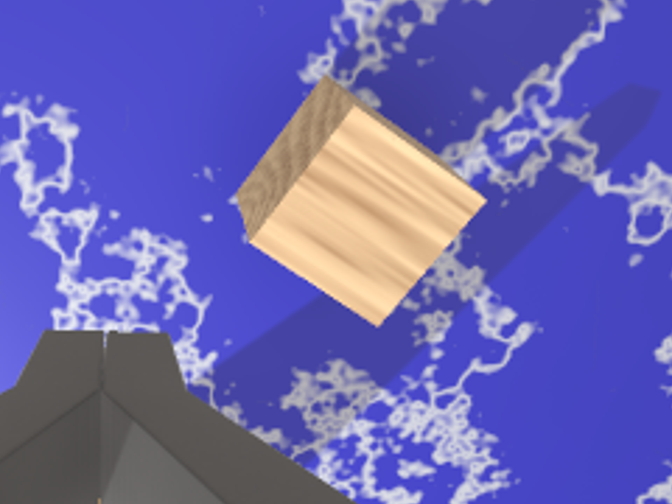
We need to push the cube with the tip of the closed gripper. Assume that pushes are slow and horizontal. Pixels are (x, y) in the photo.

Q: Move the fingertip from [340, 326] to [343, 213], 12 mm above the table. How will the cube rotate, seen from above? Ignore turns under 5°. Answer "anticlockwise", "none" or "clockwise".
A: anticlockwise
